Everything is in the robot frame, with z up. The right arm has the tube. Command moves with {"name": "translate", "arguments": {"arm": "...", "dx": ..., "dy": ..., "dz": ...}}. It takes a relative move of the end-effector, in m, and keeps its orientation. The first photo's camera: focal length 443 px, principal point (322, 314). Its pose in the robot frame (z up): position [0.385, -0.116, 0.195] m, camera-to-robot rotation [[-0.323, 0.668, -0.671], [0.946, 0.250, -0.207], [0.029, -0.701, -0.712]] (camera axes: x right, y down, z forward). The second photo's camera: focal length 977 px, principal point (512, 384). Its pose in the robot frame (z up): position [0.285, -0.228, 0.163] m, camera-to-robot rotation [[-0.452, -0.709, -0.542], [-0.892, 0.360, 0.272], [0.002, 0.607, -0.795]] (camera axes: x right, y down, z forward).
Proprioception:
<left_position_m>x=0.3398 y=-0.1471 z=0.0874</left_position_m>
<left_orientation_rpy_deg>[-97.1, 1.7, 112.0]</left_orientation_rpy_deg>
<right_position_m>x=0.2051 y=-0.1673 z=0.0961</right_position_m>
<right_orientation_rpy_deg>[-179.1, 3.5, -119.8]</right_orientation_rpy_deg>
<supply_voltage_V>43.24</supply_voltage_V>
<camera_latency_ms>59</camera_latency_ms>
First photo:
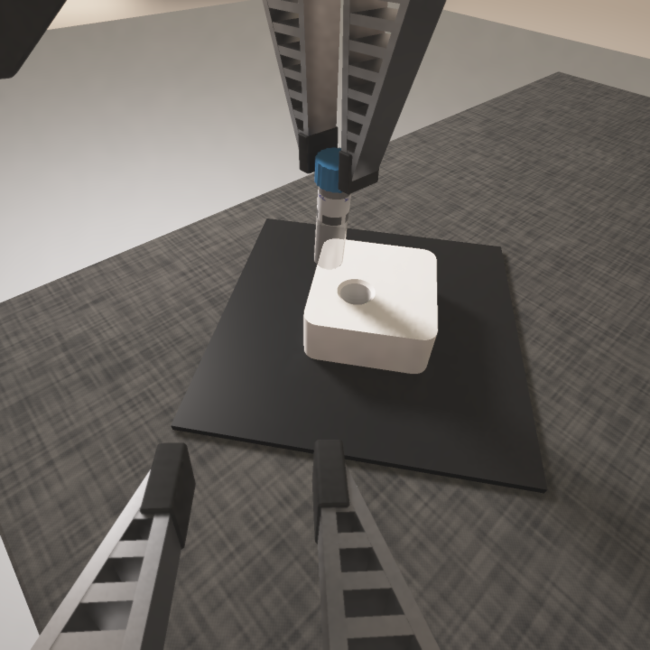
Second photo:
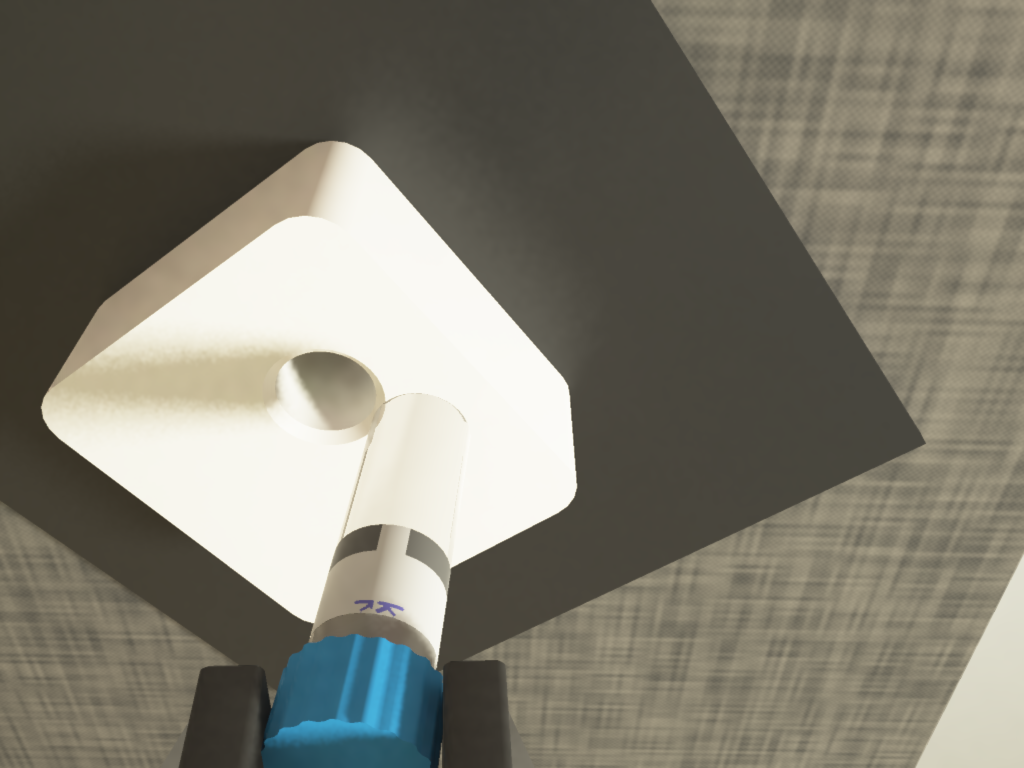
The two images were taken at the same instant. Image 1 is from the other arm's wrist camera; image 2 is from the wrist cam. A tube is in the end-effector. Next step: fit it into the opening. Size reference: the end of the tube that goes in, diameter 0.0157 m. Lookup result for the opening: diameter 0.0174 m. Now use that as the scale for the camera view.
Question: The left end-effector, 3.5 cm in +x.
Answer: {"name": "translate", "arguments": {"arm": "left", "dx": 0.0350, "dy": 0.0000, "dz": 0.0000}}
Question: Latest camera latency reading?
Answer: 59 ms
